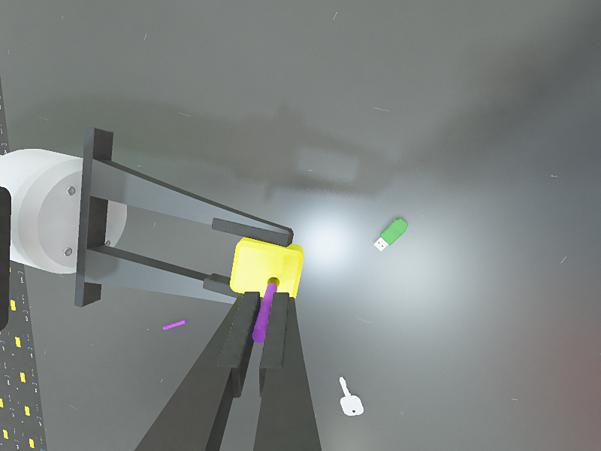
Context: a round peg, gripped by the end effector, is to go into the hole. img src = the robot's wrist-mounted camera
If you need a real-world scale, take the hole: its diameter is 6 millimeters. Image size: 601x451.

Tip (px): (272, 288)
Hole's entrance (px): (273, 283)
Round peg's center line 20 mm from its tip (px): (267, 306)
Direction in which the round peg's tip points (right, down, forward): [0.01, -0.19, 0.98]
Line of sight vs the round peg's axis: 22 degrees
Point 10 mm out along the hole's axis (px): (271, 290)
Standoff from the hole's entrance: 7.8 mm
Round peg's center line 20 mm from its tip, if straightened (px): (267, 306)
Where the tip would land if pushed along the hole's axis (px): (273, 282)
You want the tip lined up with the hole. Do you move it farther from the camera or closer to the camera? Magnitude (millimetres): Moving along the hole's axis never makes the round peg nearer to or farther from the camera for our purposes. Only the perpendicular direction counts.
0.3 mm farther
